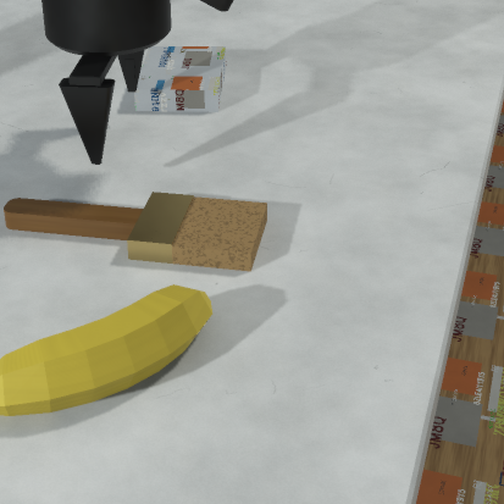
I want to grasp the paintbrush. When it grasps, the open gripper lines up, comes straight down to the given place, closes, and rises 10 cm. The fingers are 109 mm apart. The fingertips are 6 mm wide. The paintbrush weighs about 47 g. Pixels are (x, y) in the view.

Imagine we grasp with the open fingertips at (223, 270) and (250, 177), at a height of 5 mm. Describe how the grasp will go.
It's held firmly, and lifts cleanly.
